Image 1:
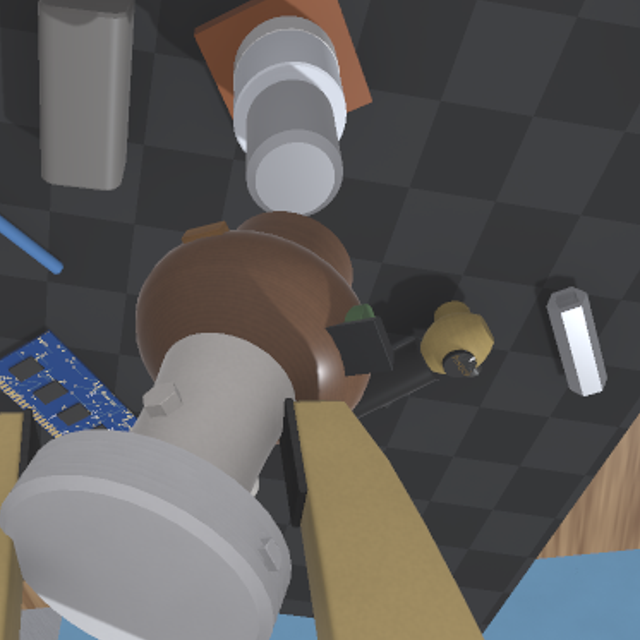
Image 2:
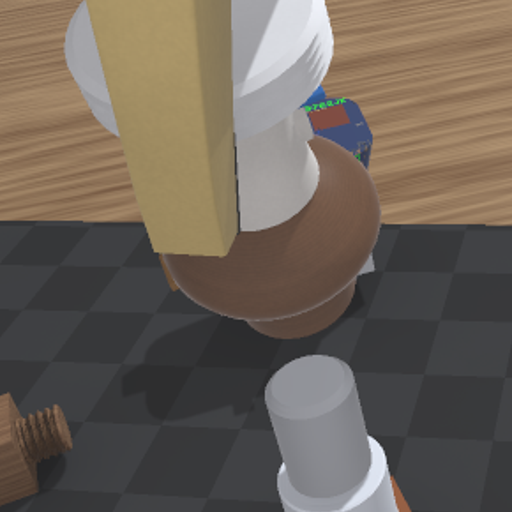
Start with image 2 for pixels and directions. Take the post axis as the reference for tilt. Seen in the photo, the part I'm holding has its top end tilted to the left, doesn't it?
Yes
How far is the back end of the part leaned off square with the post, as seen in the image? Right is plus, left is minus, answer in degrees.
-4°
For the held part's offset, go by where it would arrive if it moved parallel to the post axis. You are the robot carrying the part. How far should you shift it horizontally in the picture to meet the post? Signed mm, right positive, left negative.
-3 mm
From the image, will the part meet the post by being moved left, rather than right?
Yes
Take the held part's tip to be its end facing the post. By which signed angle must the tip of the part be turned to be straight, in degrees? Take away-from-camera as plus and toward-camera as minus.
-18°
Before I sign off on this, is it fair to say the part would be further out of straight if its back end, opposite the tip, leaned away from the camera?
No
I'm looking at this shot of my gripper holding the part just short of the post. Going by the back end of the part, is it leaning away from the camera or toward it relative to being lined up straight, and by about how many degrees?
Toward the camera, 18°
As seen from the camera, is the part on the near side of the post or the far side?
near
